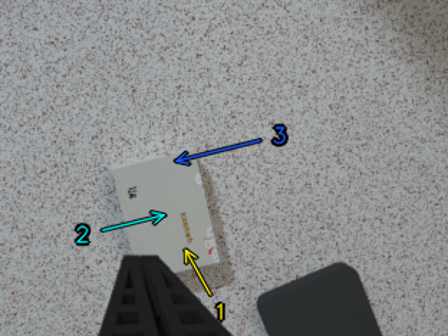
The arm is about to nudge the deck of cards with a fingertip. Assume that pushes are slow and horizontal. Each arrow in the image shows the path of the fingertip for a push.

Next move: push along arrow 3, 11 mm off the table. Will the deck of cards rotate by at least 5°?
Yes.
